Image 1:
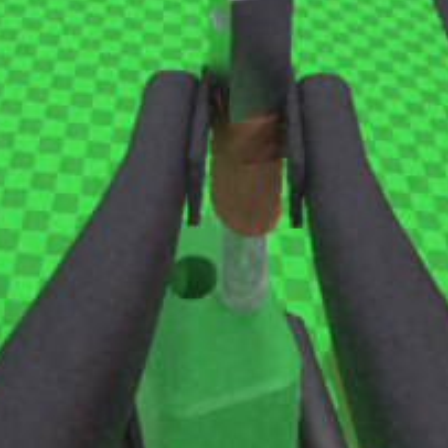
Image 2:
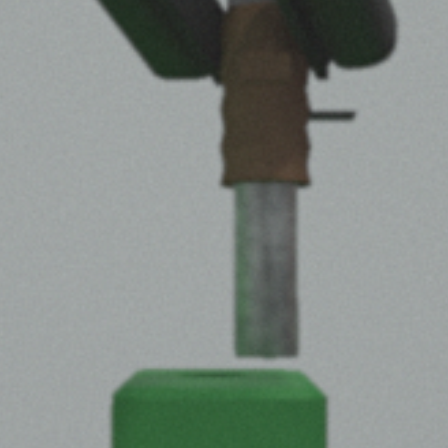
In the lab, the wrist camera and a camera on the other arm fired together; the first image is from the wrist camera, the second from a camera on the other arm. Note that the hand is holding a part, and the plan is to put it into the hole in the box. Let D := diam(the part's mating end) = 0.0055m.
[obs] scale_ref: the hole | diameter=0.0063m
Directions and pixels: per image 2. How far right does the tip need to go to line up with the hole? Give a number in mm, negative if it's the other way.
-4.8
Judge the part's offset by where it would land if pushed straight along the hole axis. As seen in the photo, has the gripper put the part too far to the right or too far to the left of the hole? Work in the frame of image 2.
It has put it too far to the right.
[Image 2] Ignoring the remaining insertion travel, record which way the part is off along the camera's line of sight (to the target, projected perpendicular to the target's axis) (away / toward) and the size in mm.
Toward, 5.5 mm
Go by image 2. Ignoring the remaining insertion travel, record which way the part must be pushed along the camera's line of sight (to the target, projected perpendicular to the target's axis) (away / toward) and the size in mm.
Away, 5.5 mm
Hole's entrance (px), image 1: x=192, y=276
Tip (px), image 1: x=243, y=292
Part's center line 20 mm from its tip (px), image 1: x=245, y=160
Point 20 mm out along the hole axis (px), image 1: x=192, y=147
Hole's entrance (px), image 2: x=211, y=374
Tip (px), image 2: x=266, y=357
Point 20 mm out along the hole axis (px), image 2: x=211, y=152
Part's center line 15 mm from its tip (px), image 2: x=265, y=181
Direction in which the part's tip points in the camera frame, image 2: [0.00, 0.99, -0.12]
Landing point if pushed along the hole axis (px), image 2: x=266, y=379
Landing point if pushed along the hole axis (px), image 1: x=242, y=304
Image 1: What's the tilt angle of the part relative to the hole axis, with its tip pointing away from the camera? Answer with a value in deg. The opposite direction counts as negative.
0
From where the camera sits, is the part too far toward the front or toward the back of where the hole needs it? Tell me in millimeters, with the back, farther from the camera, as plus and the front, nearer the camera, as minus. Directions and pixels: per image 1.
-3.9 mm
